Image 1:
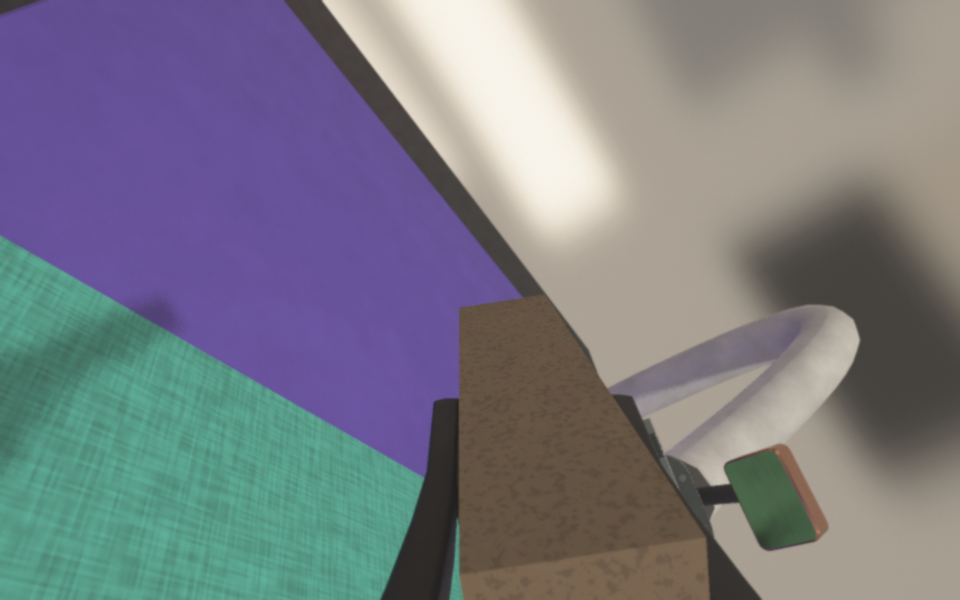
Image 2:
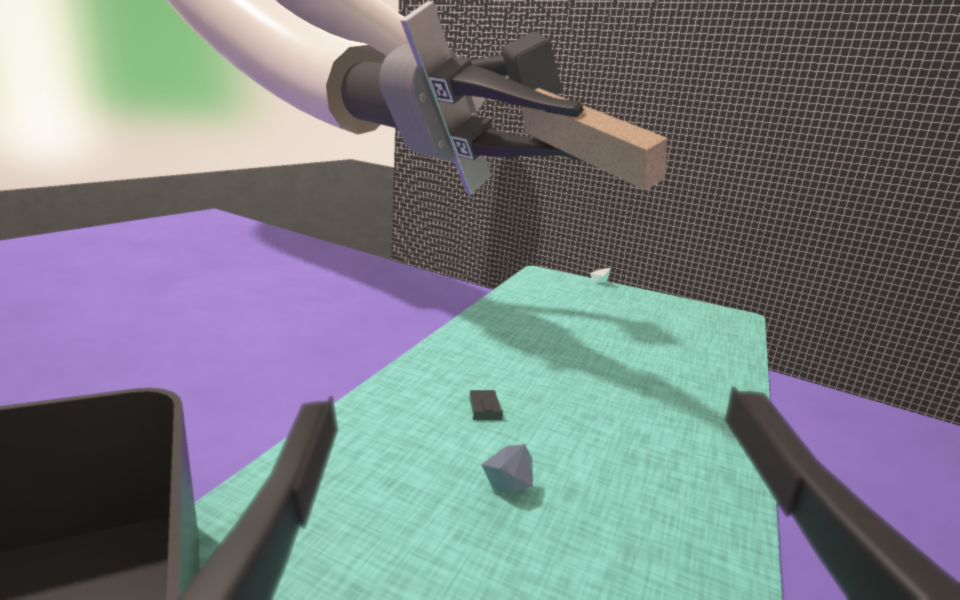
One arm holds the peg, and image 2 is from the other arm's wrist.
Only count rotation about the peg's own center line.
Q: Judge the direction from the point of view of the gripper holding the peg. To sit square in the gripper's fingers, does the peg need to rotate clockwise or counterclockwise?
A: Clockwise

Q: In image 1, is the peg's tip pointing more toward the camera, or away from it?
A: Away

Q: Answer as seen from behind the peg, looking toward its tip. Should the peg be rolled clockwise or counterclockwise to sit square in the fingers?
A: Clockwise
